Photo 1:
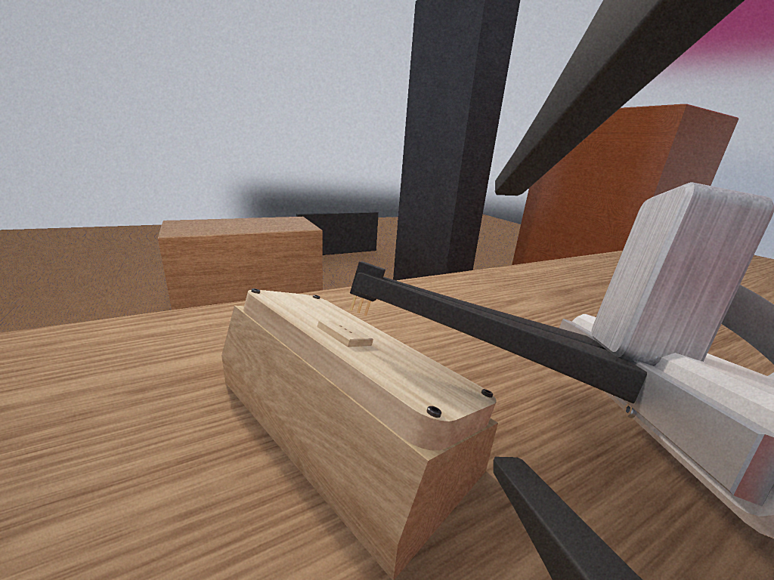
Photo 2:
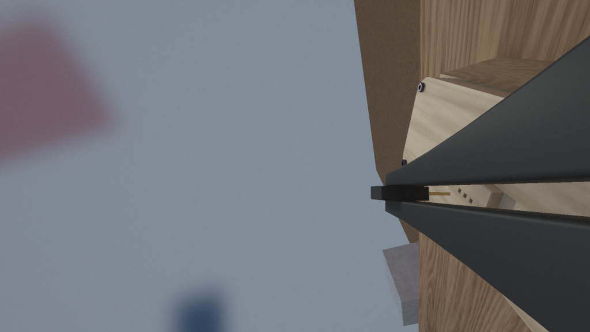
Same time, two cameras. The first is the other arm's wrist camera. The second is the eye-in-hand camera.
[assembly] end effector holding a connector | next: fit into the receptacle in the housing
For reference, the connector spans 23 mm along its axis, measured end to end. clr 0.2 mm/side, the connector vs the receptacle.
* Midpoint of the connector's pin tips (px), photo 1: (358, 312)
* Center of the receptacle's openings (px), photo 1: (346, 329)
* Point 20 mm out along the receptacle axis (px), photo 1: (358, 287)
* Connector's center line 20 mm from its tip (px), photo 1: (370, 270)
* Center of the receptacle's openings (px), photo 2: (464, 195)
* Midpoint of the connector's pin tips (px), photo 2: (443, 193)
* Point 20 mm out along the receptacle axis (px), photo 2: (406, 193)
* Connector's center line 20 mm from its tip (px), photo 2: (383, 192)
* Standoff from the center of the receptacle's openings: 9.0 mm
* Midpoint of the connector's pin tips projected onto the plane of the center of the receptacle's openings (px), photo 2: (470, 194)
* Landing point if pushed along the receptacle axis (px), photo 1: (352, 331)
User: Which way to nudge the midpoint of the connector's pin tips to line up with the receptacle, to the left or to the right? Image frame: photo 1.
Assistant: Left
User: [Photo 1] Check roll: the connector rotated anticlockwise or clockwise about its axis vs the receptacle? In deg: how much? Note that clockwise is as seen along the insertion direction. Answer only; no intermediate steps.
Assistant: Anticlockwise, 29°
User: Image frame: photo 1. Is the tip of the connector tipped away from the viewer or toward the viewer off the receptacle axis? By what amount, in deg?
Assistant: Away, 2°
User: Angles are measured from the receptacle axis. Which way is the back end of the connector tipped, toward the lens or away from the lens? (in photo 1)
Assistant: Toward the lens
